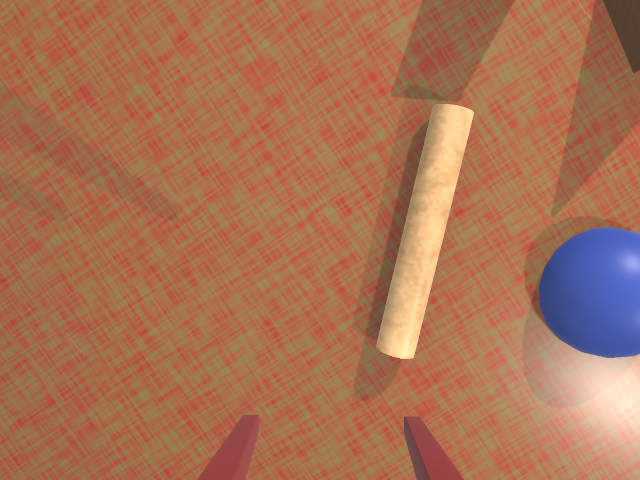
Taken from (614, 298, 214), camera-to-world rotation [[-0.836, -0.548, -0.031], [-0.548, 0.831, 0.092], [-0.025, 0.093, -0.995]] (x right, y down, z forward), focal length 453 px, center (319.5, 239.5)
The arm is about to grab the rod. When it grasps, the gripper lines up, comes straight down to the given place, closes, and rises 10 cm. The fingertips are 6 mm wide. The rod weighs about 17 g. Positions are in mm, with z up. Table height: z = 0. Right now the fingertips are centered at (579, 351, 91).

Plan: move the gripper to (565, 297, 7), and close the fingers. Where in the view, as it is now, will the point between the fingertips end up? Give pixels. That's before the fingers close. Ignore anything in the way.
(422, 256)

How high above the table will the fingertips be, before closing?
7 mm

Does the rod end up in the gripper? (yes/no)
yes

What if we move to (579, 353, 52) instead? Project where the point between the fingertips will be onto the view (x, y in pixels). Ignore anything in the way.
(327, 375)

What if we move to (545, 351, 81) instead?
(423, 464)

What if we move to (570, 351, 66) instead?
(354, 400)

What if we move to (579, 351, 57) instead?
(331, 375)

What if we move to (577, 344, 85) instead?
(349, 399)
